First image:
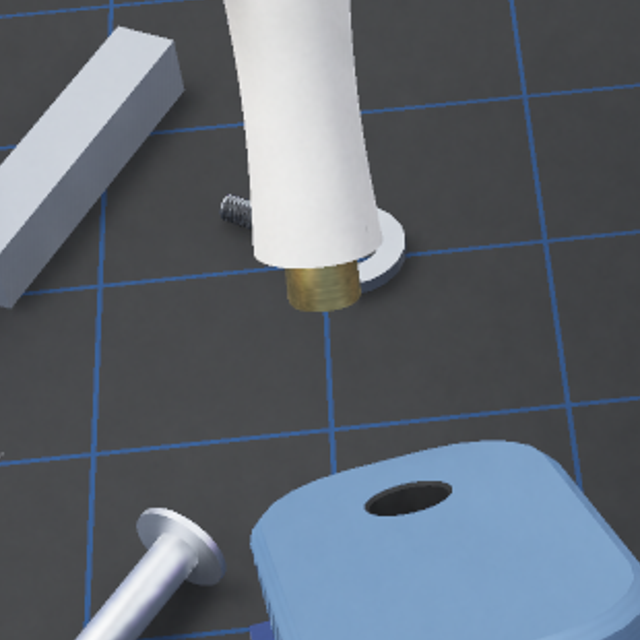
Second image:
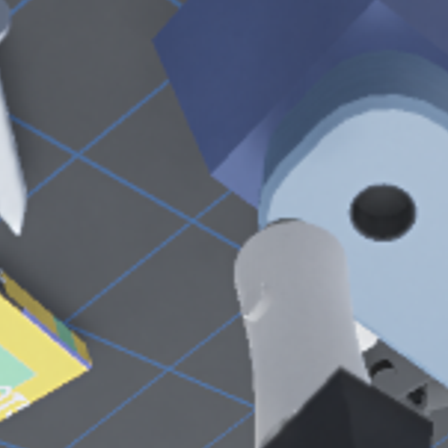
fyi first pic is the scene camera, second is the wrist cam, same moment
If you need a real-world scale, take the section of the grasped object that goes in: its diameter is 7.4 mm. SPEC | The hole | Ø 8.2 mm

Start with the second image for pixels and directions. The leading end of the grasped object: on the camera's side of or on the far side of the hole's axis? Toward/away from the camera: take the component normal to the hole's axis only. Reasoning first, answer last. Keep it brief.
The second image: leading end at (286, 243), hole at (382, 213)
The first image: leading end at (325, 299), hole at (408, 498)
Let g be the gap along the axis, d the offset away from the second image's camera, and s the offset to the right in the second image
s ≈ -11.9 mm
In the second image it looks 3.3 mm out along the axis: 0.51 g + 0.86 d + 0.05 s = 3.3
In the first image it looks 21.6 mm out along the axis: 0.94 g - 0.24 d - 0.24 s = 21.6
Solving: g = 18.3 mm, d = -6.3 mm
=> camera's side
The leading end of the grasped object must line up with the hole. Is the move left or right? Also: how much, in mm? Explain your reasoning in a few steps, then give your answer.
Leading end at (286, 243), hole at (382, 213)
Gap along the axis ≈ 18.3 mm
Pushed straight in, it lands at (293, 167)
Its miss has a component of 90.9 px left
Scale that way ≈ 7.65 px/mm
Offset = 90.9 / 7.65 = 11.9 mm
=> right, 11.9 mm
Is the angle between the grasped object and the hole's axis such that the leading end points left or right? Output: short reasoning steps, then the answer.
Leading end at (286, 243)
30 mm back along its center line: (315, 407)
If it were straight, that would be at (270, 407)
The difference has a component of 44.6 px right
At about 10.2 px/mm, that's 44.6 / 10.2 = 4.4 mm
Its back end leans asin(4.4 / 30) = 8° that way, so its leading end points left
=> left
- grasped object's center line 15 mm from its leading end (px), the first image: (307, 157)
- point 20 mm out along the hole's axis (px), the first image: (364, 307)
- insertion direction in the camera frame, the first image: [0.19, 0.92, 0.35]
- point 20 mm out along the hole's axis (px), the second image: (385, 300)
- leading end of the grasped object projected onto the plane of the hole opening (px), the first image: (364, 465)
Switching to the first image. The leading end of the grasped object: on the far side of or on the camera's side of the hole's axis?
far side
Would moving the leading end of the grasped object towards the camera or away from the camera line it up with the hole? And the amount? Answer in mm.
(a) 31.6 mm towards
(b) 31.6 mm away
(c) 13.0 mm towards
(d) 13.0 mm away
c
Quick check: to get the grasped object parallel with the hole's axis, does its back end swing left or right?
left
